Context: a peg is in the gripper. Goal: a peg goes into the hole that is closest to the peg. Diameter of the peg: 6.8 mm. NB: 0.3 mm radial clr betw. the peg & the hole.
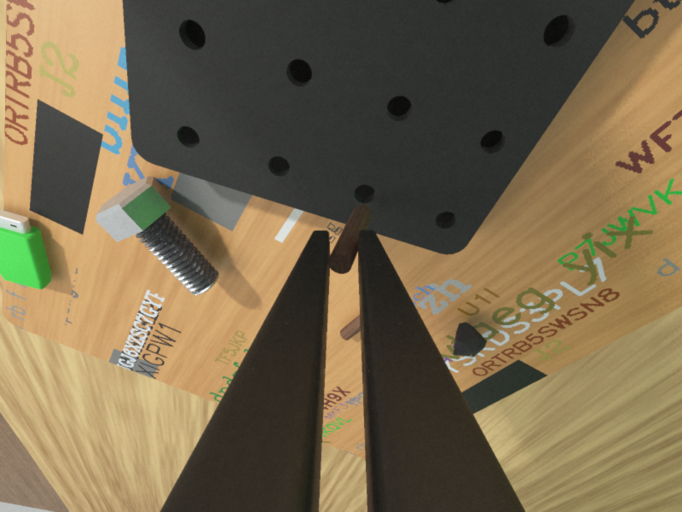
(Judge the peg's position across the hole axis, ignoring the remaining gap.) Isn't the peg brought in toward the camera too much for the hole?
No

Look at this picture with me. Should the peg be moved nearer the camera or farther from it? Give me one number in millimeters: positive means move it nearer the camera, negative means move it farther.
+2 mm

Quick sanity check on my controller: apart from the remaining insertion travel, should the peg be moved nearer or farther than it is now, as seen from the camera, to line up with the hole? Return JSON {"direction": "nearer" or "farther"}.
{"direction": "nearer"}

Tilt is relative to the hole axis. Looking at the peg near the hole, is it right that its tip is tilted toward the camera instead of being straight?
No

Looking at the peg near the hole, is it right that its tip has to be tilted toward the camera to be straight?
Yes

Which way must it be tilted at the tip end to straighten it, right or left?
left

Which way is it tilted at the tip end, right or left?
right

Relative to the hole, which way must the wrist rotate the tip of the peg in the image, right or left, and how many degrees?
Left, 10 degrees
